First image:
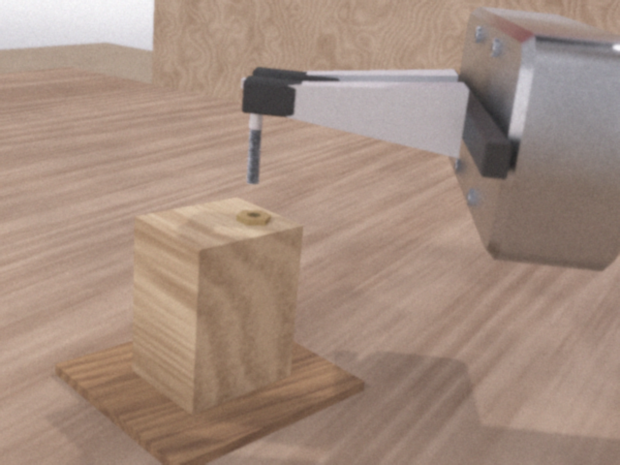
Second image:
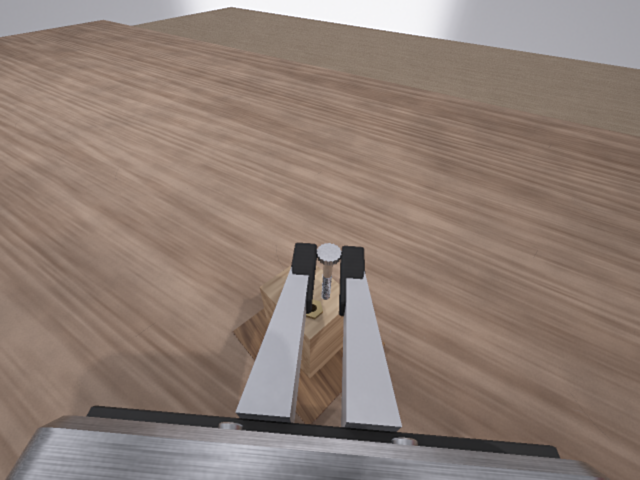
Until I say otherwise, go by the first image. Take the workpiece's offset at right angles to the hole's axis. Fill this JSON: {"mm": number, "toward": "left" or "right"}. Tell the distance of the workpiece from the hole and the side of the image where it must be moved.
{"mm": 1.0, "toward": "right"}
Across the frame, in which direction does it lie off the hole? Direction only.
left
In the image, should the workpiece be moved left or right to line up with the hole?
Right
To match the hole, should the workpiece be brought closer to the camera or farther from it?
Closer
